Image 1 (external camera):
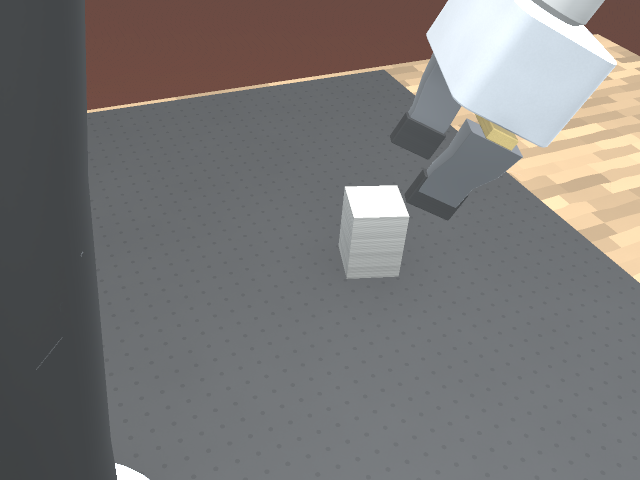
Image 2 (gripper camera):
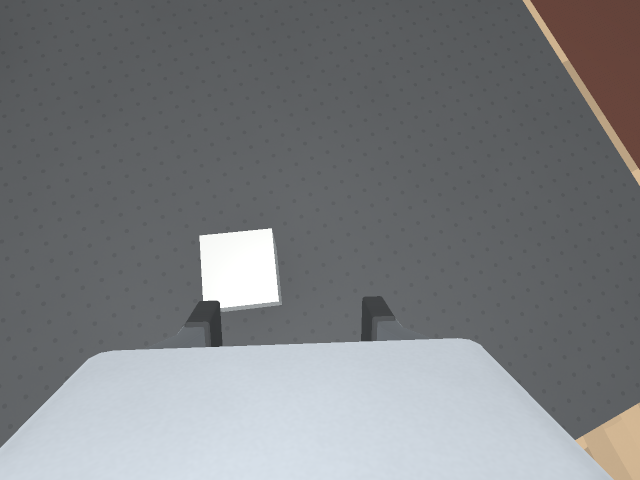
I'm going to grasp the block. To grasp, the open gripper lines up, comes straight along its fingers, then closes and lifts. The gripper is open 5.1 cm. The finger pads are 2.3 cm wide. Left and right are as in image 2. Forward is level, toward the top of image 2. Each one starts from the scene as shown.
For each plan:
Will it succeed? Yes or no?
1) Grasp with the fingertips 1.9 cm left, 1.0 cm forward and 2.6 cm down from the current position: Yes
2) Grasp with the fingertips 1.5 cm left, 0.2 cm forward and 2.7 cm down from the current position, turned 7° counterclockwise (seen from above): Yes
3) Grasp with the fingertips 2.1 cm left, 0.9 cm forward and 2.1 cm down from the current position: Yes
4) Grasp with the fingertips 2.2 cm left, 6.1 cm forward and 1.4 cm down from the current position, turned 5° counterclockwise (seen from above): No
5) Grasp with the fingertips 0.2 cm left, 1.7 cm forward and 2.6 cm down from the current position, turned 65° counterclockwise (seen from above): No
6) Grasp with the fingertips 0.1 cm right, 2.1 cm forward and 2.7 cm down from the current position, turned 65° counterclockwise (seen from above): No
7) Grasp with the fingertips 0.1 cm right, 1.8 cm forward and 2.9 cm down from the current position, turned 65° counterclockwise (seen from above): No
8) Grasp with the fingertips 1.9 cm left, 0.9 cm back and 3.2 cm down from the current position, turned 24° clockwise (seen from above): No
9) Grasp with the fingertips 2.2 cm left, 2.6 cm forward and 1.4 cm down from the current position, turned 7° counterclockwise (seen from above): Yes
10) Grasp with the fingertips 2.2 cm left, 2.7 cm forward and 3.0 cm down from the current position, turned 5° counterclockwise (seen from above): Yes
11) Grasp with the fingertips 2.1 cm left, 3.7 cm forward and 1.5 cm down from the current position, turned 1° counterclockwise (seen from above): Yes
